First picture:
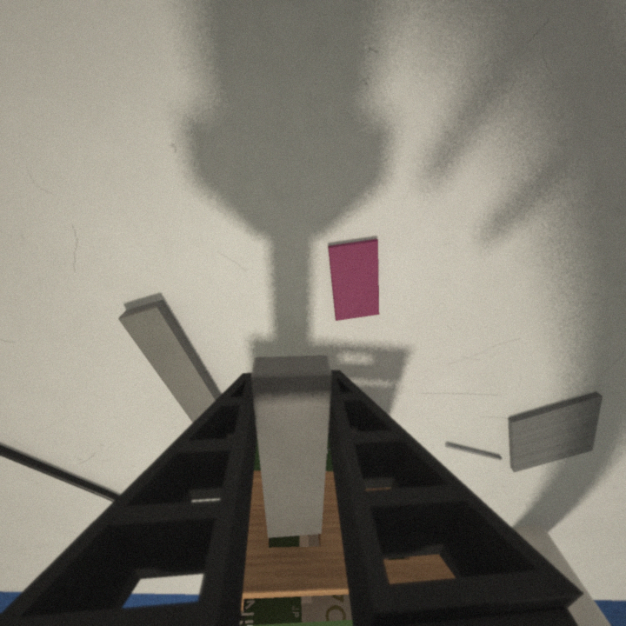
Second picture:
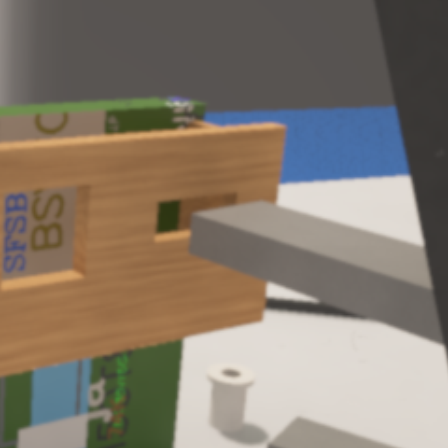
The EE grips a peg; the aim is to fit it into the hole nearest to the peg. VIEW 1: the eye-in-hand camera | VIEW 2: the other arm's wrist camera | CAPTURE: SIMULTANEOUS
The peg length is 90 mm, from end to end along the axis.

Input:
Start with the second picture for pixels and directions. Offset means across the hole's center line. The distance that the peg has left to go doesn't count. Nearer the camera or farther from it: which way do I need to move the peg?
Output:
Nearer the camera.

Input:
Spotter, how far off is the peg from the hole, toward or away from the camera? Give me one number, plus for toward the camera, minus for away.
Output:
-0.9 mm

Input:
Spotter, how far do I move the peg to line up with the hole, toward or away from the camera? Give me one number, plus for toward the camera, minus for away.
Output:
+0.9 mm

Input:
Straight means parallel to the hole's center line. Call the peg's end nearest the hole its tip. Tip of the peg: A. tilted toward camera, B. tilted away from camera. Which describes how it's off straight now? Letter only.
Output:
A

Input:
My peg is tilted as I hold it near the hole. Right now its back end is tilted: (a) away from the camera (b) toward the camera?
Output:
a

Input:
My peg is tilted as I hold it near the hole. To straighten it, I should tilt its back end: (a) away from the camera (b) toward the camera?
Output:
b

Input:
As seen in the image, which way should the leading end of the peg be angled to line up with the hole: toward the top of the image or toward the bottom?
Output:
top

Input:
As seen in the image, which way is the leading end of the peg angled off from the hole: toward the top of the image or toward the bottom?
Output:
bottom
